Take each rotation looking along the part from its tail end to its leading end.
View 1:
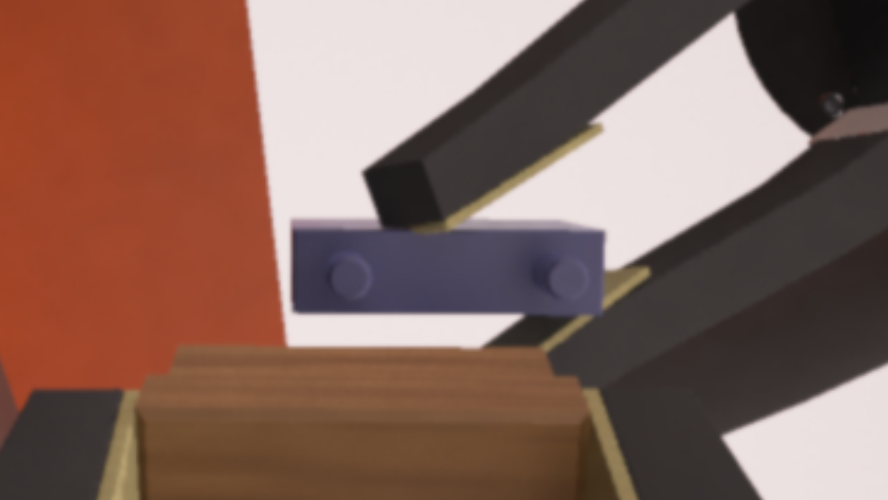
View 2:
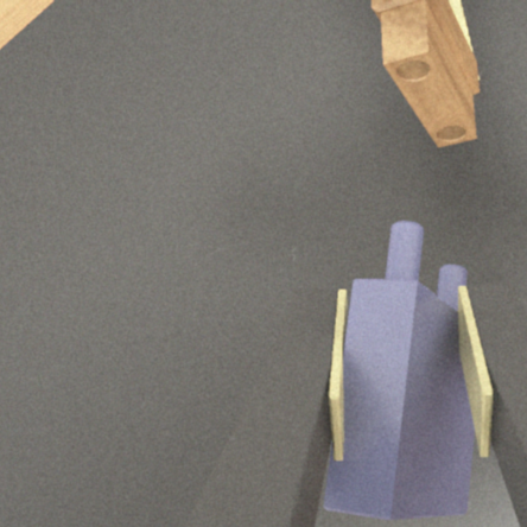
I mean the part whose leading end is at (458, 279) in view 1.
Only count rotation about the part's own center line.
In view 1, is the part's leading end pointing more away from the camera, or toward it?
Toward
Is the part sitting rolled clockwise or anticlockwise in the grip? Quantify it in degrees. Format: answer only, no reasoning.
22 deg anticlockwise
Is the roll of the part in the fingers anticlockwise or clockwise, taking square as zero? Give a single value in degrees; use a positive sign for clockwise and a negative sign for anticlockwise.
-22
